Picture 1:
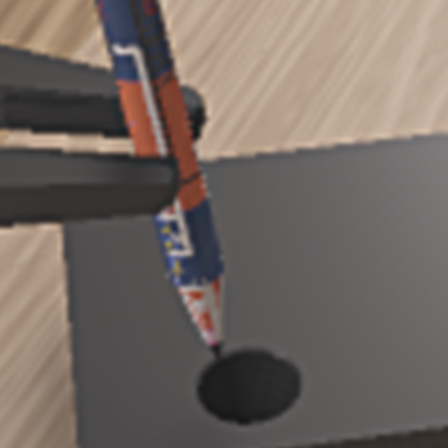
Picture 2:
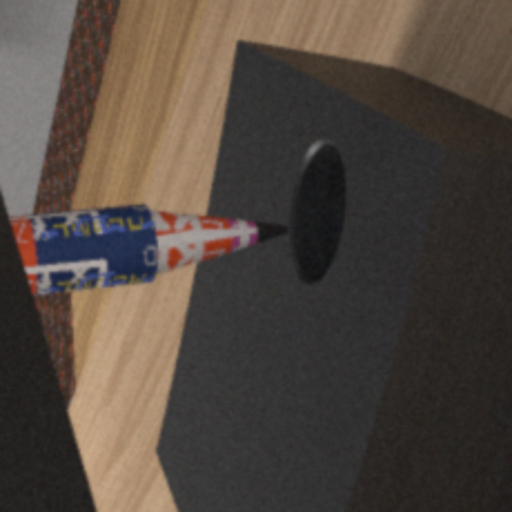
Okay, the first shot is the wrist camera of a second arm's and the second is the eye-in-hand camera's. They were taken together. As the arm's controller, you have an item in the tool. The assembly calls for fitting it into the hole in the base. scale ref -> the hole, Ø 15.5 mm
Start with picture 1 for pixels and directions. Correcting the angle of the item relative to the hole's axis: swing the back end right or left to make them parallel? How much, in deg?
5° right
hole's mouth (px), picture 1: [248, 385]
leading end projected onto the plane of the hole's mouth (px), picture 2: [324, 234]
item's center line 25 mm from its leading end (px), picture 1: [182, 217]
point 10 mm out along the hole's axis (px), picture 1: [242, 338]
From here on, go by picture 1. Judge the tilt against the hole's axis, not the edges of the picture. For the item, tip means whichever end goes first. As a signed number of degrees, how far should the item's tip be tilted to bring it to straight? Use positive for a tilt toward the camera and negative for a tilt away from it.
-11°
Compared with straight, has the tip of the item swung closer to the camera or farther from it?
closer
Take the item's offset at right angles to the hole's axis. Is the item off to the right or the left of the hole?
It's off to the left.
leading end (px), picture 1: [219, 360]
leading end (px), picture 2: [286, 229]
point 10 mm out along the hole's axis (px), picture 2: [233, 200]
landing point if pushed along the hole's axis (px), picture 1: [222, 381]
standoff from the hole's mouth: 5 mm
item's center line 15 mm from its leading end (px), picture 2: [155, 242]
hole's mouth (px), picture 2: [316, 211]
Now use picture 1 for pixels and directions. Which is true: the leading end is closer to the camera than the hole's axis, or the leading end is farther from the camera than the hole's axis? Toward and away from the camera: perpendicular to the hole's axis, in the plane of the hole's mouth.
farther
